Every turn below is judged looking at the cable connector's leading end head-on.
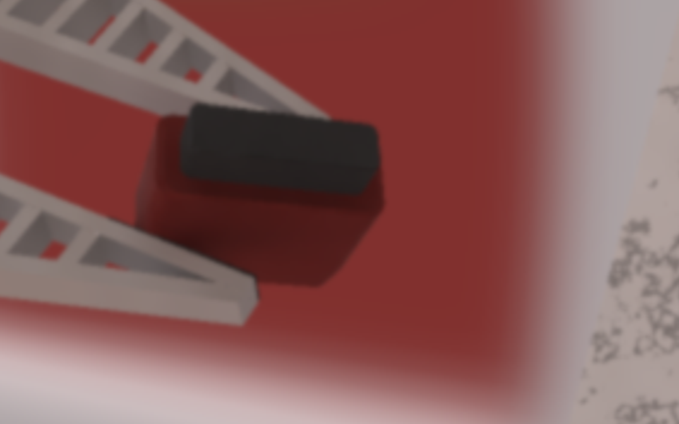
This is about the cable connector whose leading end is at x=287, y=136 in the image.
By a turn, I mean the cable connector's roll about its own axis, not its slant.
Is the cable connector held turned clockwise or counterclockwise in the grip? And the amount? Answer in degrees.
31° counterclockwise
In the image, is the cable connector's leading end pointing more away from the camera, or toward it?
Toward
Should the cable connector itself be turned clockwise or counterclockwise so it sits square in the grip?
Clockwise
